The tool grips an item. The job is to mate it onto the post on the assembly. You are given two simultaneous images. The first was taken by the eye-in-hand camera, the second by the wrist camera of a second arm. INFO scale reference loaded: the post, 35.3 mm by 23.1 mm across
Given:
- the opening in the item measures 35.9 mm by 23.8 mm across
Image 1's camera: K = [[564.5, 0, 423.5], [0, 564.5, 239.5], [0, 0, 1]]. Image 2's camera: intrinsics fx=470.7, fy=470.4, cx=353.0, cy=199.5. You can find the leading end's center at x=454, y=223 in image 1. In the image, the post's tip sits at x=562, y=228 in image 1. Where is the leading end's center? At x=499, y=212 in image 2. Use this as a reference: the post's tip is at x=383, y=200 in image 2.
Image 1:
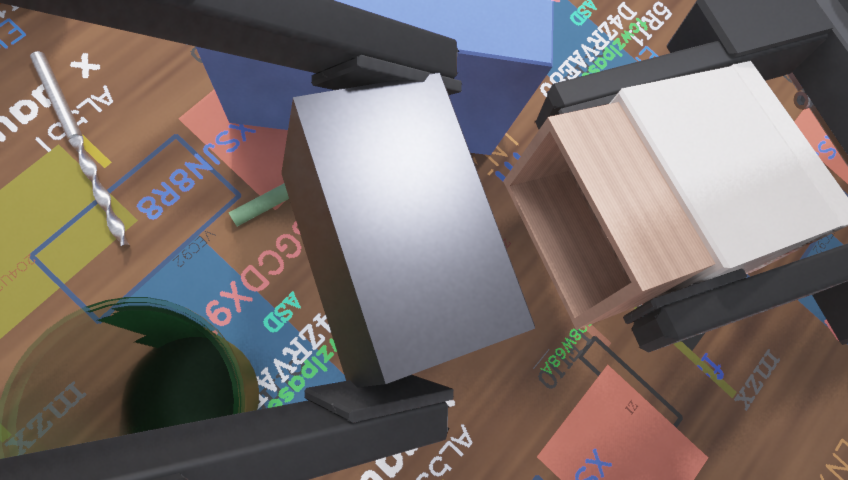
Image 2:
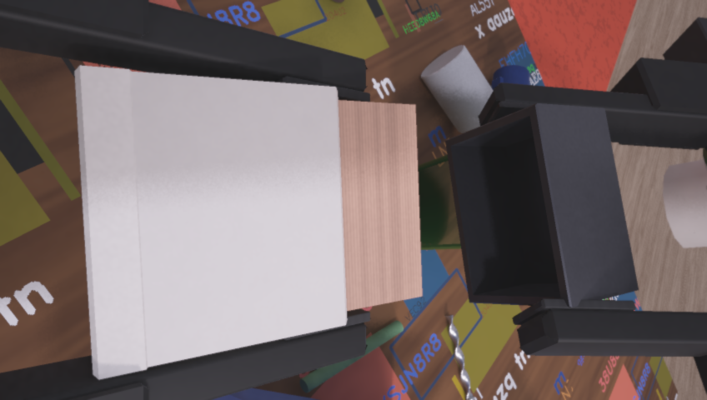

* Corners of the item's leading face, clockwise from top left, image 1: x=441, y=72, x=536, y=327, x=465, y=345, x=396, y=148
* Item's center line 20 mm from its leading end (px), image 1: x=339, y=254
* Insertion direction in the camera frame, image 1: [0.90, -0.25, 0.36]
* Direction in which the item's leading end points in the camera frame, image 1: [0.90, -0.25, 0.36]
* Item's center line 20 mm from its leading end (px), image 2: x=558, y=207
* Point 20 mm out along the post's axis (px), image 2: x=457, y=195
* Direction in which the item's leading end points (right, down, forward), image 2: [-0.87, 0.05, -0.50]
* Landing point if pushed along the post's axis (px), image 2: x=408, y=221
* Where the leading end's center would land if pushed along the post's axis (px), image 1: x=573, y=190
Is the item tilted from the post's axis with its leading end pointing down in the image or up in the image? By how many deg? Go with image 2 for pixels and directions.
0.0°
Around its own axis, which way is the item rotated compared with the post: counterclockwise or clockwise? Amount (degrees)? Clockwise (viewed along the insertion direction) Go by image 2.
Clockwise, 9.6°
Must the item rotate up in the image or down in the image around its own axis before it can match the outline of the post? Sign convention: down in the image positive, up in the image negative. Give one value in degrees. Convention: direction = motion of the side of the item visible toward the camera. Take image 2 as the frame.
9.6
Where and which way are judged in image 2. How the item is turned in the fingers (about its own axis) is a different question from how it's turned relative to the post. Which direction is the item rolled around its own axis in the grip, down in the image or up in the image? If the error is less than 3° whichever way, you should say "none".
Down
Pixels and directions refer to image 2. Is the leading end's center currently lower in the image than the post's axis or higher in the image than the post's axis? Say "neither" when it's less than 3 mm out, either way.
Lower
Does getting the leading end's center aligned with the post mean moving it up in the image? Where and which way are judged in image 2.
Yes
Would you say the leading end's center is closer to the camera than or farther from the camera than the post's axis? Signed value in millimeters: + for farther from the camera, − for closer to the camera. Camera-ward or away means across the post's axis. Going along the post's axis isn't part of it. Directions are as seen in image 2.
-7.7
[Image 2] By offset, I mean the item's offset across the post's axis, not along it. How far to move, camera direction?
7.7 mm away from the camera.
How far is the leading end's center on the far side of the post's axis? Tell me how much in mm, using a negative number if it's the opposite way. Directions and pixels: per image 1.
-6.4
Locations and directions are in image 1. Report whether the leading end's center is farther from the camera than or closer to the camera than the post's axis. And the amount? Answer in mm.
Closer, 6.4 mm
